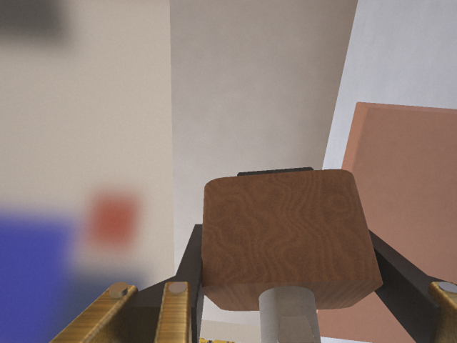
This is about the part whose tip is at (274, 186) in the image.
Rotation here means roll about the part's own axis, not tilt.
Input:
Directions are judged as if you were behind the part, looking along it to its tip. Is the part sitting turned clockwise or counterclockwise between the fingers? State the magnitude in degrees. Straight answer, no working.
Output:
8 degrees counterclockwise
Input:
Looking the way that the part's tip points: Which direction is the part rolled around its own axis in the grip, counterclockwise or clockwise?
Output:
counterclockwise
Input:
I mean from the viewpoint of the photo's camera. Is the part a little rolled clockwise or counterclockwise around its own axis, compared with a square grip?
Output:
counterclockwise
